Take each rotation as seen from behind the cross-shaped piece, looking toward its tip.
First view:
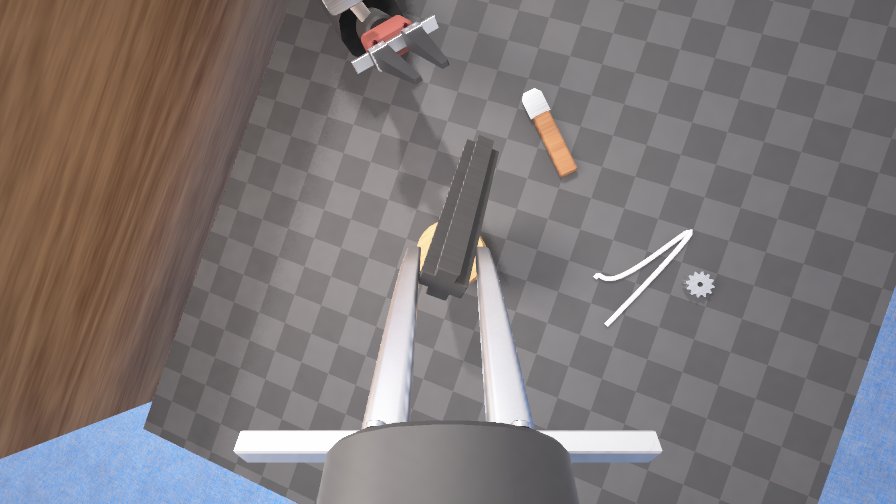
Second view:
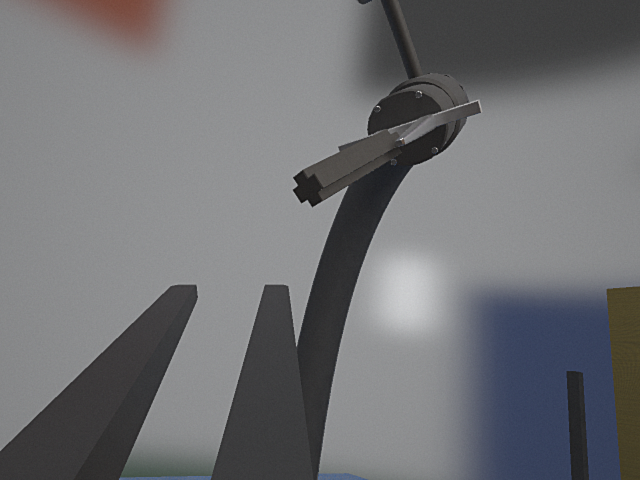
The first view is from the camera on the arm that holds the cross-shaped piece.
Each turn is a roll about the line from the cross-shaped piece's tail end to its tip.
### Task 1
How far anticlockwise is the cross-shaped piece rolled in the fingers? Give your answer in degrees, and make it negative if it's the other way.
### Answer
-17
